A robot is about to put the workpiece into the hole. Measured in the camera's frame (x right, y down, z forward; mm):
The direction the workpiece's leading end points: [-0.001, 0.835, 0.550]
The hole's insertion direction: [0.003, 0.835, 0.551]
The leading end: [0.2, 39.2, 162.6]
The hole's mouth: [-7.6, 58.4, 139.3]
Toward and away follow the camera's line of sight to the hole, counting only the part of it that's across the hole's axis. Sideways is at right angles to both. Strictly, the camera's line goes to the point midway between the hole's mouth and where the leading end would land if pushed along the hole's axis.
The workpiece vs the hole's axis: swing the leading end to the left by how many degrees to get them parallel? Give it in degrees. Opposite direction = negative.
0
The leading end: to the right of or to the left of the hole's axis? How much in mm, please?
9.0 mm right
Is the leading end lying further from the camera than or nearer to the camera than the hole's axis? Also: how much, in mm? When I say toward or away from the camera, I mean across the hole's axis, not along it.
29.7 mm further
